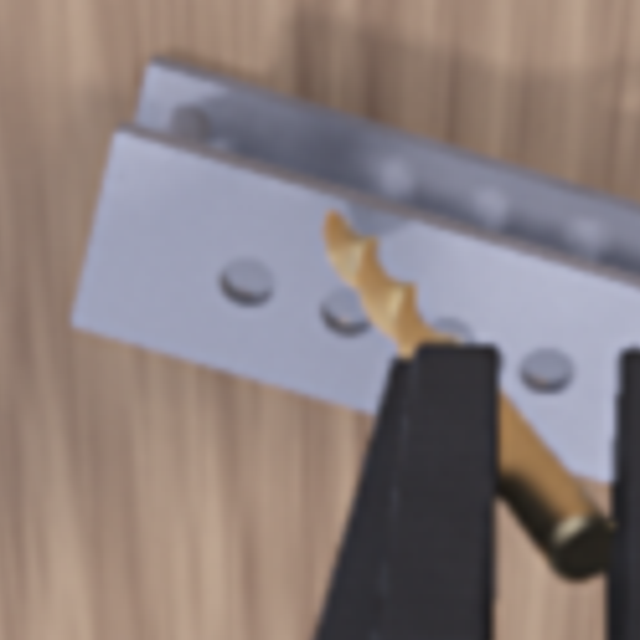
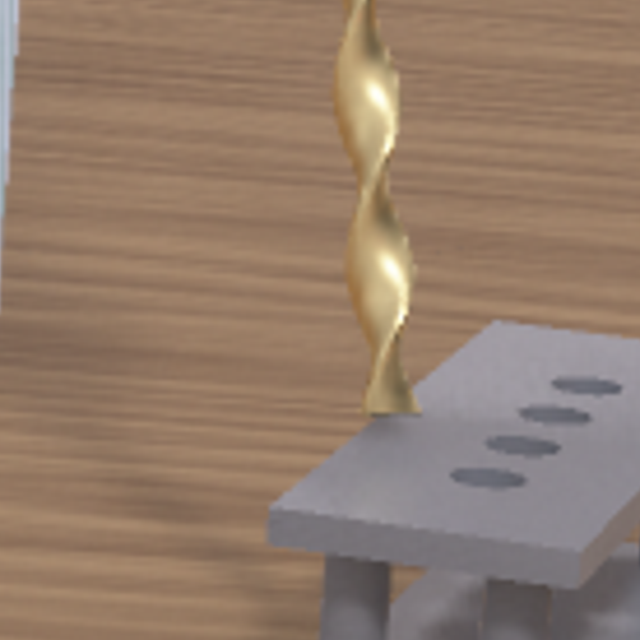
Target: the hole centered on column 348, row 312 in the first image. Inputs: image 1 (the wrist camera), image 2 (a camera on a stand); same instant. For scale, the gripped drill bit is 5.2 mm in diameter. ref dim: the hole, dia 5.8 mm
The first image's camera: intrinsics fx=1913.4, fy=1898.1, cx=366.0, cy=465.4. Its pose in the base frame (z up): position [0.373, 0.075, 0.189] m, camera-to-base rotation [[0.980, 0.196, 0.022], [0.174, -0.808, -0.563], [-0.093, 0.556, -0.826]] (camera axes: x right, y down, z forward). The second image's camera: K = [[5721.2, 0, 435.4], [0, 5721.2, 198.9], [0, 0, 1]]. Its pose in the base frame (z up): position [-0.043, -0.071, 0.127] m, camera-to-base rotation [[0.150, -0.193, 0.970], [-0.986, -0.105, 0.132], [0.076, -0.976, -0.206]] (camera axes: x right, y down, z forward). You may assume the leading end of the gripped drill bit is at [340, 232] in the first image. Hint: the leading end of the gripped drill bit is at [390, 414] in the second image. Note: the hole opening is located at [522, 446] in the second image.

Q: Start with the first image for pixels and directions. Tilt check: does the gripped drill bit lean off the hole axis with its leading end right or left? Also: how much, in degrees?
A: Left, 18 degrees
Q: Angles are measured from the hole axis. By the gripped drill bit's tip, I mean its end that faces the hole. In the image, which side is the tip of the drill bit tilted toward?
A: Left
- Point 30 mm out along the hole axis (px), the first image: [314, 476]
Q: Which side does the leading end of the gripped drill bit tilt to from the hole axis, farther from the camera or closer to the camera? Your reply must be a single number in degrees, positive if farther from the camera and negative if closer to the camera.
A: 12
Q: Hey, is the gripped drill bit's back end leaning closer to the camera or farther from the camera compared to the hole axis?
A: Closer
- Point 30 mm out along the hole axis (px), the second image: [554, 55]
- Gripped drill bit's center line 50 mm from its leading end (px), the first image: [498, 438]
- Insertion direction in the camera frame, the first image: [0.09, -0.56, 0.83]
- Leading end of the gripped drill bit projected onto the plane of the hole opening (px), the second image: [388, 438]
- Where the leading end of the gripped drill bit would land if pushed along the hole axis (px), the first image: [342, 223]
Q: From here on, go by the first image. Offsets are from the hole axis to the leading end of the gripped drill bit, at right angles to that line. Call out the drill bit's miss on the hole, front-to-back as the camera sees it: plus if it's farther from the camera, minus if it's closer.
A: -9.8 mm
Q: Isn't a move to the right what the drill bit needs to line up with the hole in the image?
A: Yes
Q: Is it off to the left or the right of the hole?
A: left
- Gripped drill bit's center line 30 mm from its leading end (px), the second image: [361, 21]
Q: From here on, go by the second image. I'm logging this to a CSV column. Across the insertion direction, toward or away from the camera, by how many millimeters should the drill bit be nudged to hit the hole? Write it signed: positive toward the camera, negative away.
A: -1.0
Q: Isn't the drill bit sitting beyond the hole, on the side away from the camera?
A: No
